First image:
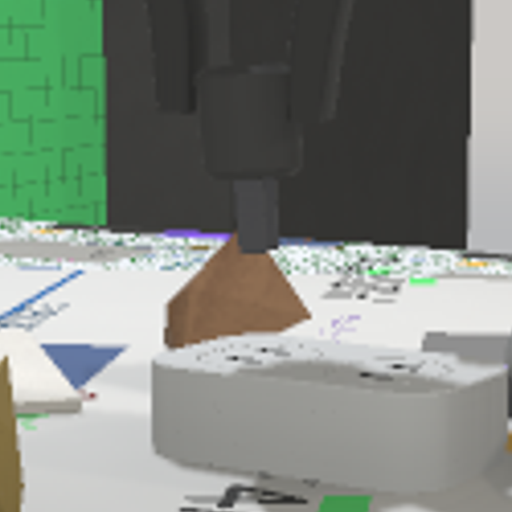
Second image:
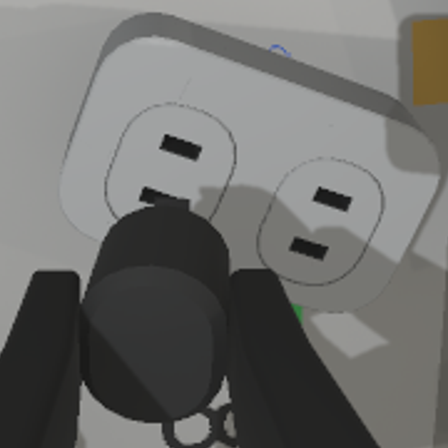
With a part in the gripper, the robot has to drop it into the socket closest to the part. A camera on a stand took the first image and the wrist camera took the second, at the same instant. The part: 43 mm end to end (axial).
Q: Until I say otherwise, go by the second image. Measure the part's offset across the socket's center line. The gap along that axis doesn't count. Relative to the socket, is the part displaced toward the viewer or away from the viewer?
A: Away from the viewer
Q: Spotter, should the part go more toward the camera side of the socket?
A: Yes
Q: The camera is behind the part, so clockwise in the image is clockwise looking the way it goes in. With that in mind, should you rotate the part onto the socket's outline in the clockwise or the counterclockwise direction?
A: Rotate it in the clockwise direction.
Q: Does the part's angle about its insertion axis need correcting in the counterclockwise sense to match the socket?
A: No.
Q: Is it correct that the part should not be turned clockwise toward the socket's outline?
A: No
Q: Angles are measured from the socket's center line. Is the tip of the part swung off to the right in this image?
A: Yes.
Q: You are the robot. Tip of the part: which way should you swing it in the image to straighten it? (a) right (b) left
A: b
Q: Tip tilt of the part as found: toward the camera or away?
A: As found, the tip is tilted 2.2° away from the camera.
